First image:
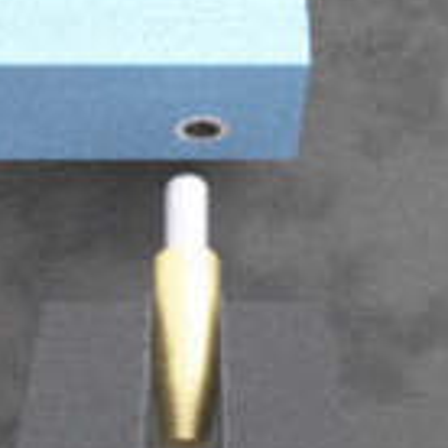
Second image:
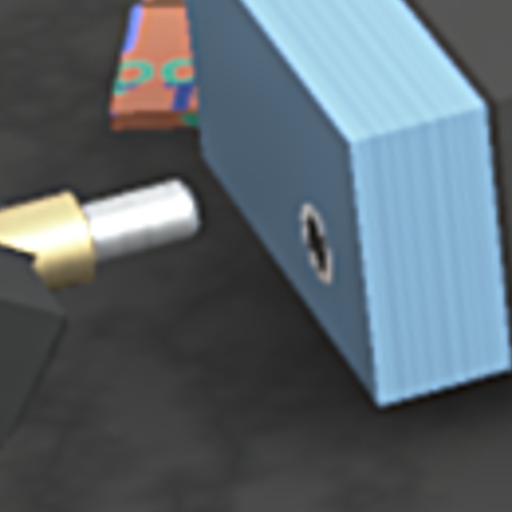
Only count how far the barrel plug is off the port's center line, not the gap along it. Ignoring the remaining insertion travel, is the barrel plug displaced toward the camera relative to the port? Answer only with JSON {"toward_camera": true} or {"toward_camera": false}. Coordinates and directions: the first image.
{"toward_camera": true}
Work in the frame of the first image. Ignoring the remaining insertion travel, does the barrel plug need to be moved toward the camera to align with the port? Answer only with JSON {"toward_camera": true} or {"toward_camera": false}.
{"toward_camera": false}
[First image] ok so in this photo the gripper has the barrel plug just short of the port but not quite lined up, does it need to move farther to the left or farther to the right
farther to the right
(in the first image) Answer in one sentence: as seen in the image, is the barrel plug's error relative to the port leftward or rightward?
Its error is leftward.
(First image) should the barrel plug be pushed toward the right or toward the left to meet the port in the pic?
toward the right
